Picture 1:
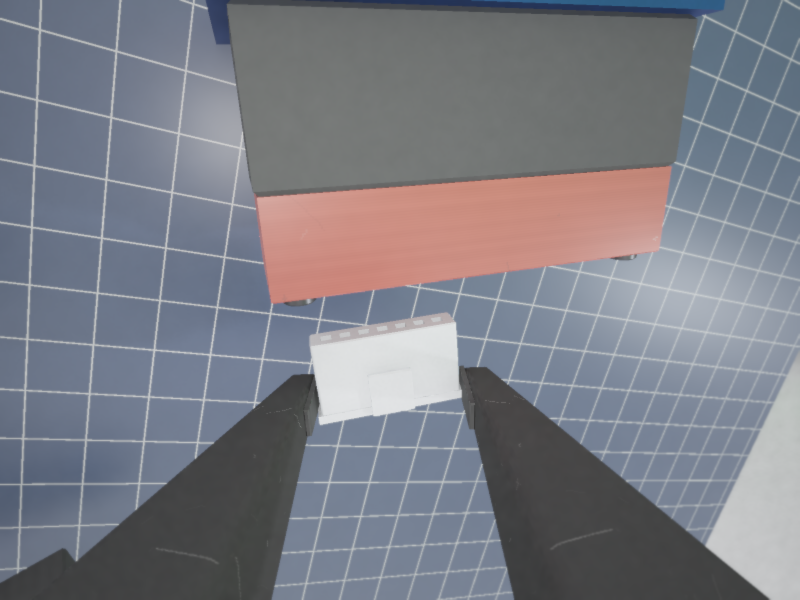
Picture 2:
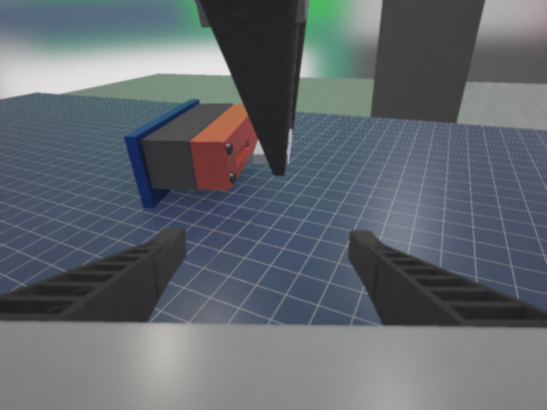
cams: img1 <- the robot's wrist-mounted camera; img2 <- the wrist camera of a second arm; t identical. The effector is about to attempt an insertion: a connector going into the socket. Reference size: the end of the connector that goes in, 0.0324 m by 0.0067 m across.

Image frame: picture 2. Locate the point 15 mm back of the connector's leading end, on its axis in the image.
(282, 146)
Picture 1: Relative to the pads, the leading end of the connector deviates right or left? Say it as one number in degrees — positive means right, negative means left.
-3
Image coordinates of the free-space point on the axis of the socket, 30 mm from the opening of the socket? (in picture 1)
(421, 371)
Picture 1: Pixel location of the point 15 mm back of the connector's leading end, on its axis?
(389, 386)
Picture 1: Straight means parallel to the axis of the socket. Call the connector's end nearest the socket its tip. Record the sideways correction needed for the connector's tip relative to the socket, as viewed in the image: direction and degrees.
Right, 3°
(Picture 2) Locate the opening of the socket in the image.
(243, 151)
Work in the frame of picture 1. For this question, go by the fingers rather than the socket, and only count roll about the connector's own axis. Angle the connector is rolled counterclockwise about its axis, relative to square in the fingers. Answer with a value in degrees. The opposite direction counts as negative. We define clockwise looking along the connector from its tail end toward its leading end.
-10
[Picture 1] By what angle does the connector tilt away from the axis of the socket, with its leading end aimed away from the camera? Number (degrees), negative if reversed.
-1
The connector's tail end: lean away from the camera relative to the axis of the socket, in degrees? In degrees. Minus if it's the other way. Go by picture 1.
1
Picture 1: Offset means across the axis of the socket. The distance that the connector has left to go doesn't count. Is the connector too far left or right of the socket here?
left
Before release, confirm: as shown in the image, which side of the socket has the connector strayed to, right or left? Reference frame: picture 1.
Left
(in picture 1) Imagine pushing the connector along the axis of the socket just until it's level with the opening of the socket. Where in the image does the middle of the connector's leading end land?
(379, 274)
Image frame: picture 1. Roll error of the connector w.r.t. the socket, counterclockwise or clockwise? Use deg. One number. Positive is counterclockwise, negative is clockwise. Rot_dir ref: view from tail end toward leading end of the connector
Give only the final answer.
7
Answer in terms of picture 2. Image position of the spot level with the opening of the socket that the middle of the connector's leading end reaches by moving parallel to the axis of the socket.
(237, 145)
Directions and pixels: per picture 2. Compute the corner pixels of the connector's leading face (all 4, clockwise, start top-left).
(261, 129), (261, 139), (254, 164), (253, 153)
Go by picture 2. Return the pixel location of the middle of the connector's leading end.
(257, 146)
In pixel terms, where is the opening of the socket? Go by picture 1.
(418, 258)
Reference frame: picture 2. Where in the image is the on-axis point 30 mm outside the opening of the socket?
(289, 152)
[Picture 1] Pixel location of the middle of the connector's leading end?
(382, 328)
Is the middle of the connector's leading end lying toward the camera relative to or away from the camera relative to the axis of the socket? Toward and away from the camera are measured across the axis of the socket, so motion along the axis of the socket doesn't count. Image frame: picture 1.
Toward
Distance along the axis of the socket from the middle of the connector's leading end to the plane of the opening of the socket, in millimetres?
12.7 mm
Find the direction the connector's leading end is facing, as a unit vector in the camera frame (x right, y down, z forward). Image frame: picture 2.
[-0.99, -0.02, 0.12]
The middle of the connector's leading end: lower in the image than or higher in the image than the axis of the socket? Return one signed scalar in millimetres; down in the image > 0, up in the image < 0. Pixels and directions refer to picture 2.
-3.6
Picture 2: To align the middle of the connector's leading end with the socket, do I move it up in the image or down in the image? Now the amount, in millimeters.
Down, 3.6 mm
